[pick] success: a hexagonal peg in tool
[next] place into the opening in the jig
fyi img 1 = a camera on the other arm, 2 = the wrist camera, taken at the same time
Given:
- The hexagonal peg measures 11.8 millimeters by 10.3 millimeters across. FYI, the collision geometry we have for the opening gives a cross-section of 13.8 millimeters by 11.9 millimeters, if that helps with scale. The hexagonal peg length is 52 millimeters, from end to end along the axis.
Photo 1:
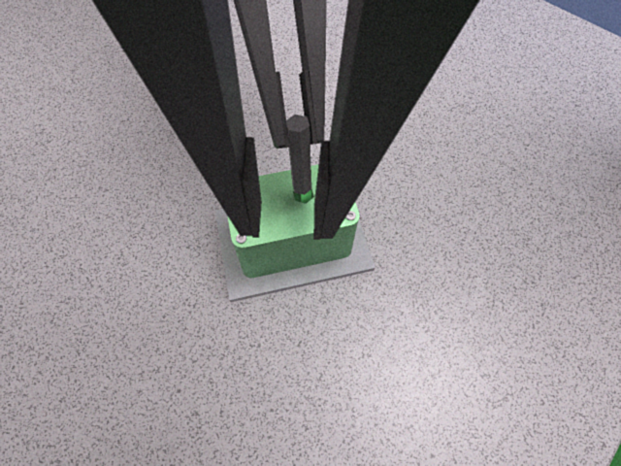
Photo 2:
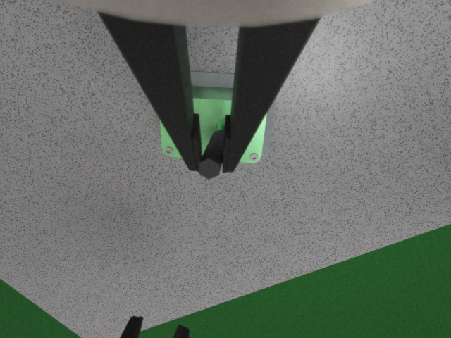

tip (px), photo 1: (302, 186)
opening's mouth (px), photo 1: (303, 194)
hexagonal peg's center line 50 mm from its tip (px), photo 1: (297, 126)
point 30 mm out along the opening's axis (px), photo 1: (303, 164)
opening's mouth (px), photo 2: (224, 127)
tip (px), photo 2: (220, 137)
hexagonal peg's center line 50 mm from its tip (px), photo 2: (209, 167)
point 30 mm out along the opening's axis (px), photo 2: (220, 142)
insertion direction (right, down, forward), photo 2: [0.07, -0.46, 0.89]
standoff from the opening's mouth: 13.2 mm
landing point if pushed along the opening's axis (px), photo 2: (222, 131)
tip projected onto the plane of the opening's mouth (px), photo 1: (302, 198)

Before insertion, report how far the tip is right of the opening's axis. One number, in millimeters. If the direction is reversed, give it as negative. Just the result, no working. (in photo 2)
-0.8

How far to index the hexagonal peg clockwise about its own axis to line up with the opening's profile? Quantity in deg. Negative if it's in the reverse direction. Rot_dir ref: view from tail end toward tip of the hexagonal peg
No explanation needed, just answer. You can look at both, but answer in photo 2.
0

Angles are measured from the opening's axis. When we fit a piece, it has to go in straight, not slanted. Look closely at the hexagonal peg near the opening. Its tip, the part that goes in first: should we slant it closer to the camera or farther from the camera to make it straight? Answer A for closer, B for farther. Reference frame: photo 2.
A

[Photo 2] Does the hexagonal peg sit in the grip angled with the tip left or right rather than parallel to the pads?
right

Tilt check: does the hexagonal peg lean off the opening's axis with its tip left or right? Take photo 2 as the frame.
right

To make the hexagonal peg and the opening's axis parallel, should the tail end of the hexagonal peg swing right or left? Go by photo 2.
right

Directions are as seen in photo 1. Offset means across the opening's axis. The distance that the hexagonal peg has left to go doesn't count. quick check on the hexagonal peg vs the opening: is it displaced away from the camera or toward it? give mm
toward the camera, 3.3 mm
